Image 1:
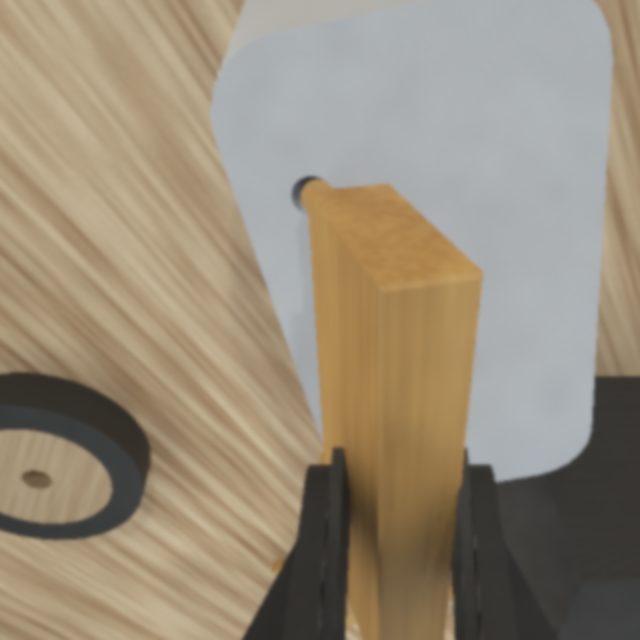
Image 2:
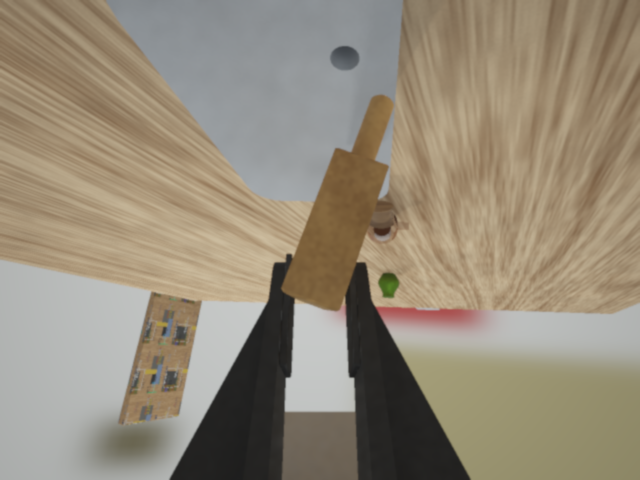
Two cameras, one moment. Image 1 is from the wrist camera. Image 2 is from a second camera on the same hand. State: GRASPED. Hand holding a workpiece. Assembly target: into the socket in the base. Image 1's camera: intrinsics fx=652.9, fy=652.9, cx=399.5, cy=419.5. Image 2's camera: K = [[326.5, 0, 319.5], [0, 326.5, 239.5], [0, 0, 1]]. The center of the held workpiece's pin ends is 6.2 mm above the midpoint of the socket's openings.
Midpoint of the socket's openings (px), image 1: (347, 327)
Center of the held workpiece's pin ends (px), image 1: (325, 343)
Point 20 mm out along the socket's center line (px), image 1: (352, 406)
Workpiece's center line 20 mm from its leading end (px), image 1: (361, 414)
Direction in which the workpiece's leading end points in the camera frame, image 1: [-0.34, -0.57, 0.74]
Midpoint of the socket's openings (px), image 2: (352, 131)
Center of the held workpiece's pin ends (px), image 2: (364, 155)
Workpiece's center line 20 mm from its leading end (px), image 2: (340, 222)
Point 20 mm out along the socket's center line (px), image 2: (347, 198)
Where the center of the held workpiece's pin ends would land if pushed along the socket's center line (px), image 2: (365, 136)
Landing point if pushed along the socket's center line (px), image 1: (324, 321)
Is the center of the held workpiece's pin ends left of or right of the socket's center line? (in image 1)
Left
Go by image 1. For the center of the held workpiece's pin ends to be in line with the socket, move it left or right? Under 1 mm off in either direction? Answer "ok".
Right
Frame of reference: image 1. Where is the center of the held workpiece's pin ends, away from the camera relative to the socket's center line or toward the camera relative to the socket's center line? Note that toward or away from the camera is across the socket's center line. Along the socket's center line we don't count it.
Toward
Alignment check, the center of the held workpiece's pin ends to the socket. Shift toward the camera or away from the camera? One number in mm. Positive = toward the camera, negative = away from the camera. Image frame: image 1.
-1
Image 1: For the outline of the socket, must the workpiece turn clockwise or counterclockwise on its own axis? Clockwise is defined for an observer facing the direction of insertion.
Counterclockwise
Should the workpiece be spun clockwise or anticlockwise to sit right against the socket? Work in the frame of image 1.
anticlockwise
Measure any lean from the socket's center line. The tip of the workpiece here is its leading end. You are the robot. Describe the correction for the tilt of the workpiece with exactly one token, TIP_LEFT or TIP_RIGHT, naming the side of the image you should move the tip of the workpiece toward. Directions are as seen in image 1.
TIP_RIGHT
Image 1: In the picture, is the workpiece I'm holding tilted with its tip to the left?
Yes
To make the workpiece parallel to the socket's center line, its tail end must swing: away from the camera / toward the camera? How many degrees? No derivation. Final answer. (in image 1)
6.1 deg away
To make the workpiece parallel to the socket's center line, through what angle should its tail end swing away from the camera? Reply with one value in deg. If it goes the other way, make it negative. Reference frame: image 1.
6.1
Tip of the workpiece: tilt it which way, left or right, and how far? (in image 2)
15.1° to the left
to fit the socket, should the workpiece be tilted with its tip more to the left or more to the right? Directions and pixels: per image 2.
left
